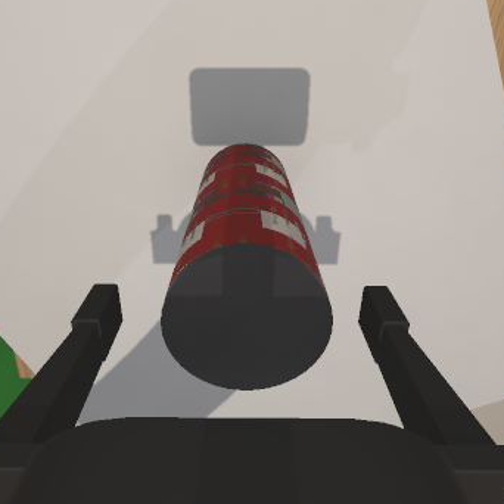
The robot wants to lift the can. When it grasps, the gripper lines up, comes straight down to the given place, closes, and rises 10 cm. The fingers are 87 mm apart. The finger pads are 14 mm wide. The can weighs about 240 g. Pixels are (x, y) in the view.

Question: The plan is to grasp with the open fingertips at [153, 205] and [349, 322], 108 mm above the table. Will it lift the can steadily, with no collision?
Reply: Yes
